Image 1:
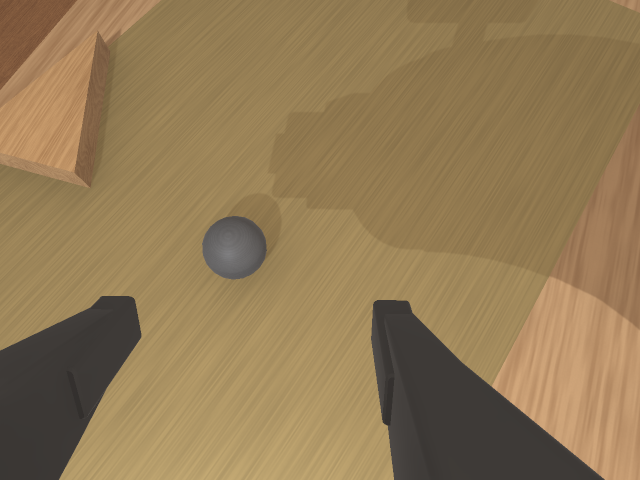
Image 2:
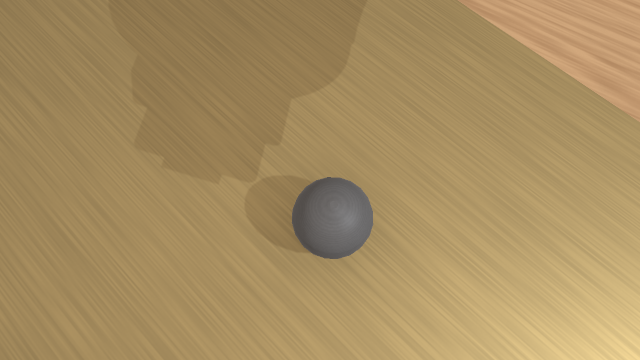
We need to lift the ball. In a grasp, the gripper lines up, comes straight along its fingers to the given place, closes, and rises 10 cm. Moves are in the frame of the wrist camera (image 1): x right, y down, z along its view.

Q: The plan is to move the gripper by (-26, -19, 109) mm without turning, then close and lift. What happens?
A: It's held firmly, and lifts cleanly.

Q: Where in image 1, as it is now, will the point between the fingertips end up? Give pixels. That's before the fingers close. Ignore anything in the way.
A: (236, 243)

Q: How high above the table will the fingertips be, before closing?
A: 21 mm
